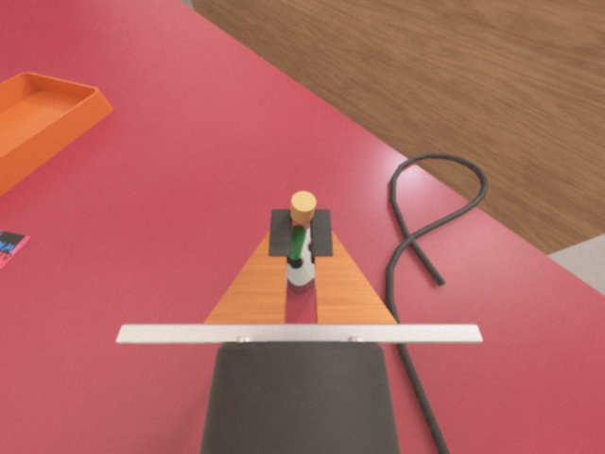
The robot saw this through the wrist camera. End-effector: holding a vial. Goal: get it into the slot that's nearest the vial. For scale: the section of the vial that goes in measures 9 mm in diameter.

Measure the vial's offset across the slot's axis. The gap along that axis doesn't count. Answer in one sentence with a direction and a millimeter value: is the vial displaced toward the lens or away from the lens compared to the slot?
It is displaced 1.8 mm away from the lens.
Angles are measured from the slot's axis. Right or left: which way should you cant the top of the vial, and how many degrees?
Left, 5 degrees
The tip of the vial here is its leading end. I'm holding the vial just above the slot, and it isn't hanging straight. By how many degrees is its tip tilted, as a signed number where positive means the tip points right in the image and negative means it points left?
-5°
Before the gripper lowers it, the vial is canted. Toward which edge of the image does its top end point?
Right
